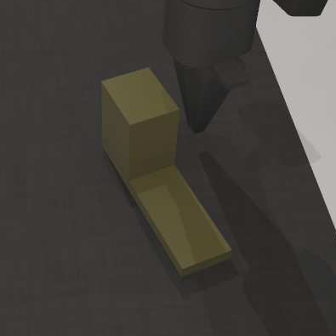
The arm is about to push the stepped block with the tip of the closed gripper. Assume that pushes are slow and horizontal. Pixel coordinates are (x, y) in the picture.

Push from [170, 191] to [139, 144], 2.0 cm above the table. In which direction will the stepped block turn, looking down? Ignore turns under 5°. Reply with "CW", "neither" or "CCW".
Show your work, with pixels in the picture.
In the picture, it goes mostly up.
The center of mass is at [146, 146]. Projected to the push's height, it's at [145, 153].
The push's line passes through the center of mass.
Pushing up, through the center of mass, slides it with almost no turn.
Answer: neither
